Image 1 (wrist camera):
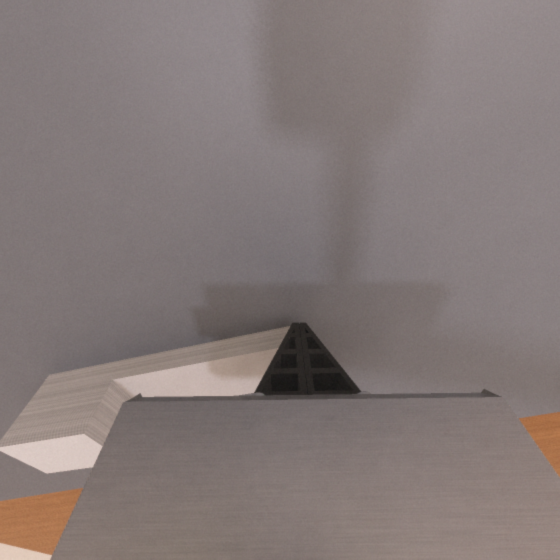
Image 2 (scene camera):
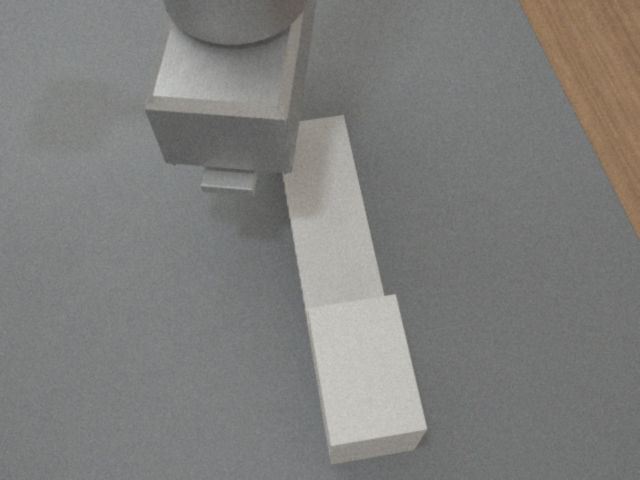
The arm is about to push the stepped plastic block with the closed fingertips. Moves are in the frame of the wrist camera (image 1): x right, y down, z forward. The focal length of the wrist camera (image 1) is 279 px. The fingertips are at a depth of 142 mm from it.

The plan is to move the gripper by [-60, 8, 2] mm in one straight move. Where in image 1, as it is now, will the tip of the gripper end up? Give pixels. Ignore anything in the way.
[183, 340]

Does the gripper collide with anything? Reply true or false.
false
